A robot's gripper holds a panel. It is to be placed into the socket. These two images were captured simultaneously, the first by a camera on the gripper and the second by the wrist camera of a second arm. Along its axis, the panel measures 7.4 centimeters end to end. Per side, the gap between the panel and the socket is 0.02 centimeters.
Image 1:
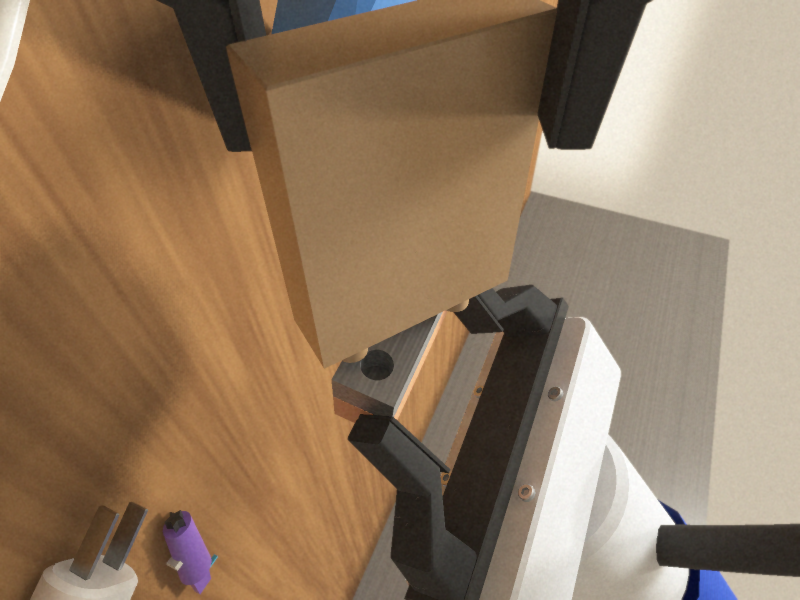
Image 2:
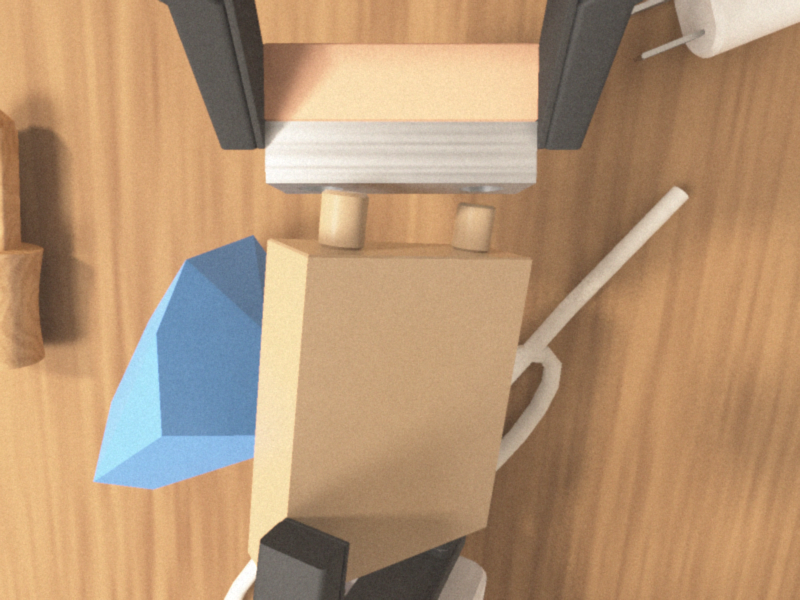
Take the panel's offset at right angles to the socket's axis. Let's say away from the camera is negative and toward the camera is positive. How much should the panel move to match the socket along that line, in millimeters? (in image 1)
-4 mm

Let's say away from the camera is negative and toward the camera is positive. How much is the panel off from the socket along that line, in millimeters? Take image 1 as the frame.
+4 mm

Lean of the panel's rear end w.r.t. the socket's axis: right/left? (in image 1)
Left

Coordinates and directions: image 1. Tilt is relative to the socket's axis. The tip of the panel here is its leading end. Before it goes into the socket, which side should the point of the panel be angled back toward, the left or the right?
It should be angled back toward the left.

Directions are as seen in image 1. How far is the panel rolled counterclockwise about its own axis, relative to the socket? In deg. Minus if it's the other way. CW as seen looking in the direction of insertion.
-36

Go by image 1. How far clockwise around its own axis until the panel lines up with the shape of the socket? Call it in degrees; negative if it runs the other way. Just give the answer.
-36

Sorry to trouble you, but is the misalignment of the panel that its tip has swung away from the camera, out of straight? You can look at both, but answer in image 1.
No

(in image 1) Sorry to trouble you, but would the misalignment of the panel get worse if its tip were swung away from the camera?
No

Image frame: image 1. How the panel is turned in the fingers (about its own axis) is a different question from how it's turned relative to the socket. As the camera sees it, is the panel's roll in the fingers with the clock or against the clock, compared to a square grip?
against the clock

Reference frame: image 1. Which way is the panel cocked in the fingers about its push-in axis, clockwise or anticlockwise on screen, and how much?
anticlockwise, 32°

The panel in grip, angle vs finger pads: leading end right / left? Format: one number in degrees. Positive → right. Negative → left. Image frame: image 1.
0

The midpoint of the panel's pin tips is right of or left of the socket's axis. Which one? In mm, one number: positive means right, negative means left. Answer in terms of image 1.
1

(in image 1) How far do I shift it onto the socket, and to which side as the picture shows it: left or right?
1 mm to the left
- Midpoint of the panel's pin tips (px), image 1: (404, 325)
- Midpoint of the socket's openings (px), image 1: (401, 317)
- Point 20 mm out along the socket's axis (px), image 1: (407, 273)
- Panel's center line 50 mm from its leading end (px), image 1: (402, 157)
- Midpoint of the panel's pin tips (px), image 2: (417, 198)
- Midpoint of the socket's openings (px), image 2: (401, 189)
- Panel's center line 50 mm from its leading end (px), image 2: (387, 440)
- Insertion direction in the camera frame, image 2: [0.00, -1.00, -0.08]
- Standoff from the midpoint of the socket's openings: 2 mm
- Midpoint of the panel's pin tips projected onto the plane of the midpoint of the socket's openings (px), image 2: (417, 187)
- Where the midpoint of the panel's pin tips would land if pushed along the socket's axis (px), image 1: (403, 329)

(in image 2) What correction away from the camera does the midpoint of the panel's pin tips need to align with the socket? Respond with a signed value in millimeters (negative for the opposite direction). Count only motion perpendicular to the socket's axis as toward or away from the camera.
2

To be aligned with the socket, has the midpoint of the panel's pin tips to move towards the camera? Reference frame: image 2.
No

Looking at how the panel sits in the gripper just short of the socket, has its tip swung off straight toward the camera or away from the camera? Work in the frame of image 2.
Its tip has swung 8° toward the camera.

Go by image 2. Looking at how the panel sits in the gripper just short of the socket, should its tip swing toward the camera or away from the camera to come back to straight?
Its tip should swing 8° away from the camera.
